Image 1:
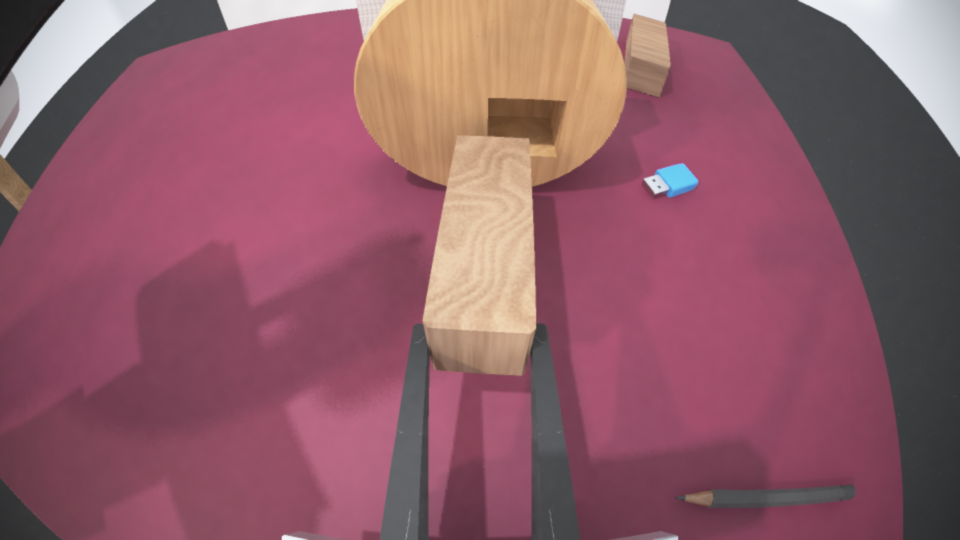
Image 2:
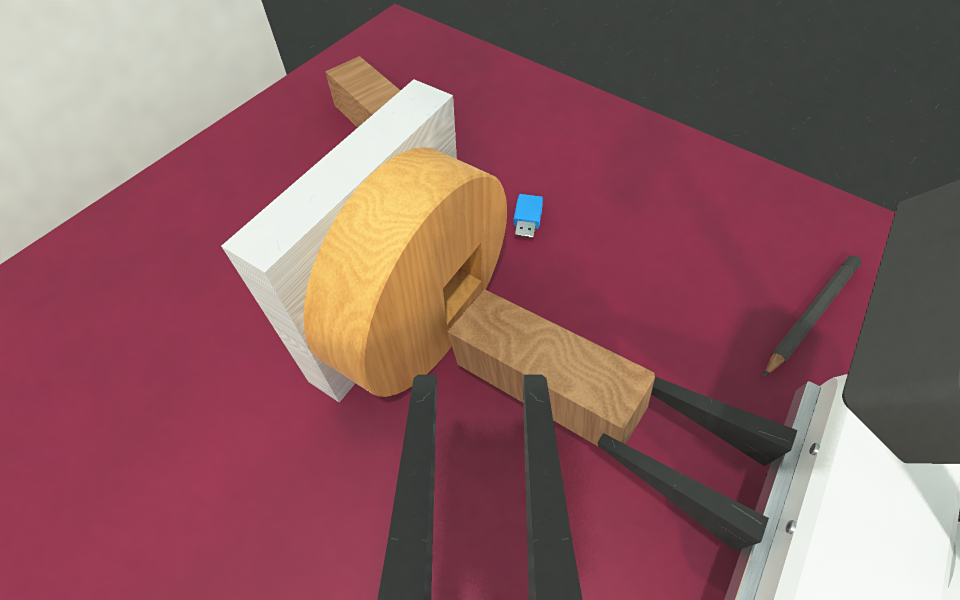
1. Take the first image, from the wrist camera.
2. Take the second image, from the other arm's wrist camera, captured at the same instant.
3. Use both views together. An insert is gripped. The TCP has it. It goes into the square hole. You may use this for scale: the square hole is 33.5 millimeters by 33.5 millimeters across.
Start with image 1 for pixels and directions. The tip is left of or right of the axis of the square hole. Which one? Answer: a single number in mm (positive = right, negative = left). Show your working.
Tip at (492, 163), square hole at (524, 128)
Gap along the axis ≈ 12.5 mm
Pushed straight in, it lands at (492, 145)
Its miss has a component of 33.5 px left
Scale that way ≈ 2.19 px/mm
Offset = 33.5 / 2.19 = 15.3 mm
Answer: -15.3
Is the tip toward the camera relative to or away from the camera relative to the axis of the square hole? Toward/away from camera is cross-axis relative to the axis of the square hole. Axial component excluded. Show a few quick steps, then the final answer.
Image 1: tip at (492, 163), square hole at (524, 128)
Image 2: tip at (468, 326), square hole at (463, 284)
Let g be the gap along the axis, d the offset away from image 1's camera, and s the offset to the right in image 1
s ≈ -15.3 mm
In image 1 it looks 14.2 mm out along the axis: 0.64 g + 0.77 d + 0.05 s = 14.2
In image 2 it looks 12.5 mm out along the axis: 0.94 g + 0.31 d + 0.14 s = 12.5
Solving: g = 12.6 mm, d = 8.9 mm
Answer: away
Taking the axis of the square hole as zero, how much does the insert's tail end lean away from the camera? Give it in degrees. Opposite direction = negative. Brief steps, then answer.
Tip at (492, 163)
50 mm back along its center line: (486, 246)
If it were straight, that would be at (493, 258)
The difference has a component of 11.1 px toward the camera
At about 1.5 px/mm, that's 11.1 / 1.5 = 7.4 mm
Its tail end leans asin(7.4 / 50) = 9° that way, so its tip points away from the camera
Answer: -9
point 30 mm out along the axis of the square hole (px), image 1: (529, 176)
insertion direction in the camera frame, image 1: [0.01, -0.86, 0.51]
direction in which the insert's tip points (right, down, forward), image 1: [0.06, -0.78, 0.62]
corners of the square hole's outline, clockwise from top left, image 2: (481, 242), (481, 281), (447, 324), (442, 288)
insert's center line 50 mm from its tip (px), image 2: (552, 371)
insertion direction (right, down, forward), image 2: [-0.84, -0.45, 0.31]
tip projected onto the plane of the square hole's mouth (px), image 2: (448, 315)
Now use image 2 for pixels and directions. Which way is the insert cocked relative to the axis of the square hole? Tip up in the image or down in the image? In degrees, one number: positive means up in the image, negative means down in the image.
-1
